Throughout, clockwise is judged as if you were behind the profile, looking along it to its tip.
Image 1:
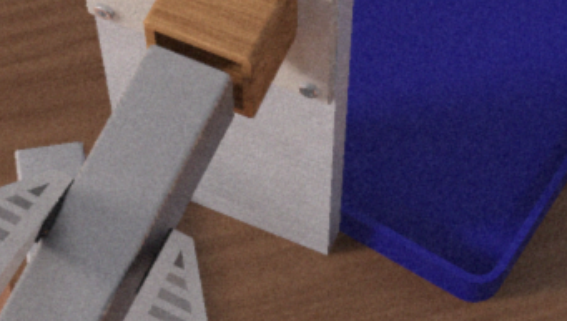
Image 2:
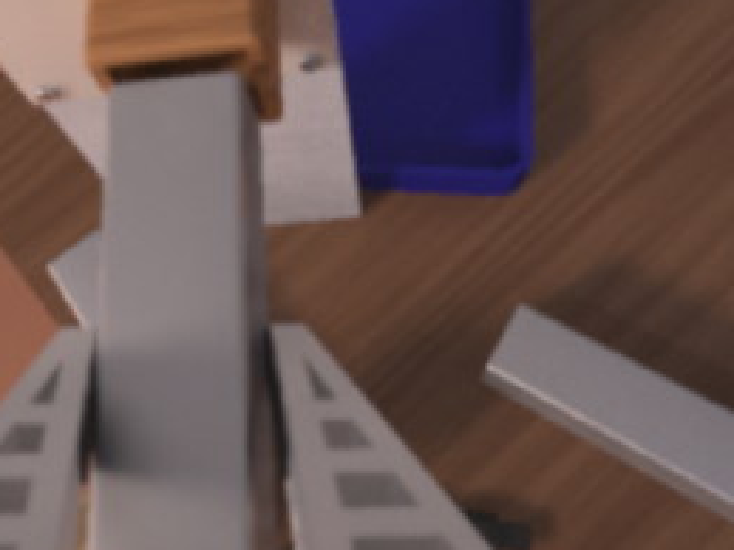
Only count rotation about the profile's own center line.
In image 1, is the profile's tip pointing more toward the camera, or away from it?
Away

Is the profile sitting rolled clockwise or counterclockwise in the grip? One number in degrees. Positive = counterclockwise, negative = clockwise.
+13

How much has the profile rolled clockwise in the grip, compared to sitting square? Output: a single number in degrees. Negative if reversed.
-13
